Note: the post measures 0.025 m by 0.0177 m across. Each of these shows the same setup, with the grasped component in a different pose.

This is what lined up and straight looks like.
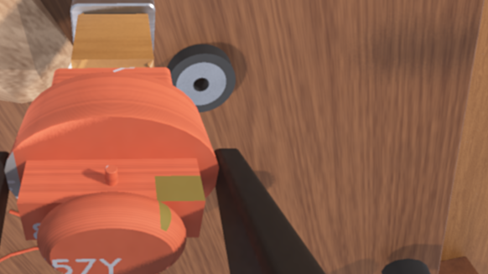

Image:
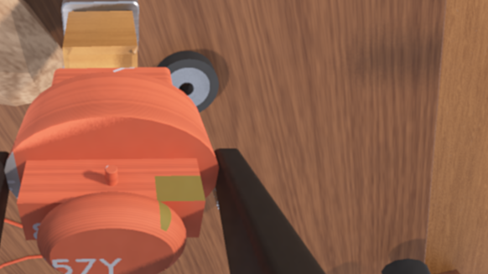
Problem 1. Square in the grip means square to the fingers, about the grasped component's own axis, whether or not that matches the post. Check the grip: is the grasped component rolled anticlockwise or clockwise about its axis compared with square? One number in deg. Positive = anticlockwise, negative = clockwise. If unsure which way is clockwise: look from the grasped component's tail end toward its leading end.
0
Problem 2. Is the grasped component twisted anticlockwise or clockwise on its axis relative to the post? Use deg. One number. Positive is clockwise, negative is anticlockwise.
0
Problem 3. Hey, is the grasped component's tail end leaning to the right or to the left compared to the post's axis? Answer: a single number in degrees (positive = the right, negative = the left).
-1
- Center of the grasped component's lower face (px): (113, 104)
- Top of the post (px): (101, 73)

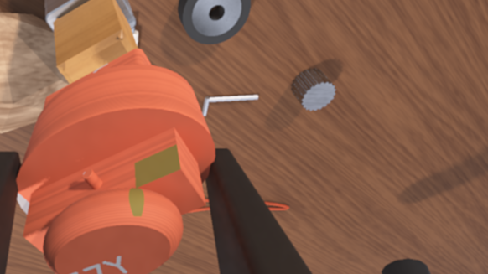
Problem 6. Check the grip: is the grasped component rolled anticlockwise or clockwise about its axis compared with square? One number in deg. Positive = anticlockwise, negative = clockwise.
30
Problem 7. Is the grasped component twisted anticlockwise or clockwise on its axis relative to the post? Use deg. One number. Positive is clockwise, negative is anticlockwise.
-3
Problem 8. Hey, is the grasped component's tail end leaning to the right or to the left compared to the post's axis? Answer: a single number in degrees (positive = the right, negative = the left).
-8
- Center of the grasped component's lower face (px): (112, 104)
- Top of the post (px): (102, 71)

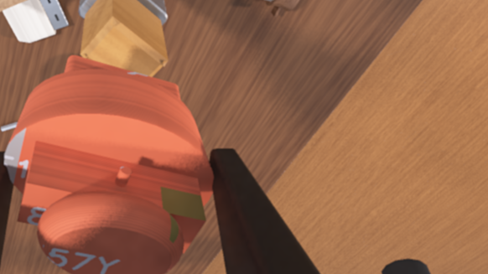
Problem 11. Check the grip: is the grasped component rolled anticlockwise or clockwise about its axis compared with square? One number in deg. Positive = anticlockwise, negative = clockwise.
-18
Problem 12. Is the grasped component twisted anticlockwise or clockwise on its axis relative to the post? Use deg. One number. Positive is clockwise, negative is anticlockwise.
-22
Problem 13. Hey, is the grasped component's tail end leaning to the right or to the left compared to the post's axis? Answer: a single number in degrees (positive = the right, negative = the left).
0
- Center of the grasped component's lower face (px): (113, 104)
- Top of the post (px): (124, 60)
